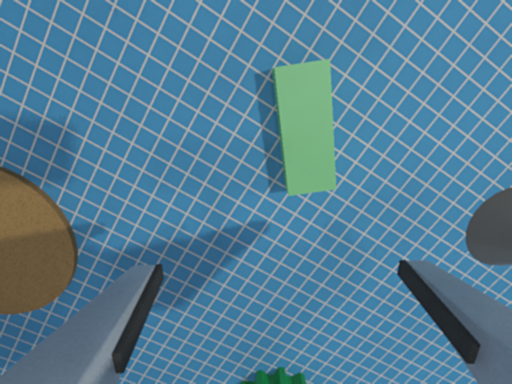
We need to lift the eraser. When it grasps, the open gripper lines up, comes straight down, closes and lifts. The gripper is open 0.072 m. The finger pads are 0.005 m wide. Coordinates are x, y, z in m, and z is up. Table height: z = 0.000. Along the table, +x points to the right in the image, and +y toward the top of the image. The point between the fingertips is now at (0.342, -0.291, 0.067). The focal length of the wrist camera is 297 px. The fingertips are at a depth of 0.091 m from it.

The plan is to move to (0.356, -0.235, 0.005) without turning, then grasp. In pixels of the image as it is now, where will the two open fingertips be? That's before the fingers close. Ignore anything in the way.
(219, 77) and (383, 76)

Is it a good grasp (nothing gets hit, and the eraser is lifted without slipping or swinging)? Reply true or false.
true

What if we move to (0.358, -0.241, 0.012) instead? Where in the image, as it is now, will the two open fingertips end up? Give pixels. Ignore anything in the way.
(223, 90) and (393, 90)

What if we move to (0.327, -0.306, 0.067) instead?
(119, 309) and (343, 304)

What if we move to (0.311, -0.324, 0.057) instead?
(94, 331) and (289, 327)

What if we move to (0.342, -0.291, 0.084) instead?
(144, 312) and (430, 306)

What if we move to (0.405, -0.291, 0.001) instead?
(319, 193) and (456, 191)

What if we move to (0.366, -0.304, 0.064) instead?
(242, 297) and (457, 293)

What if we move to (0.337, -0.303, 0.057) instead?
(160, 284) and (365, 280)
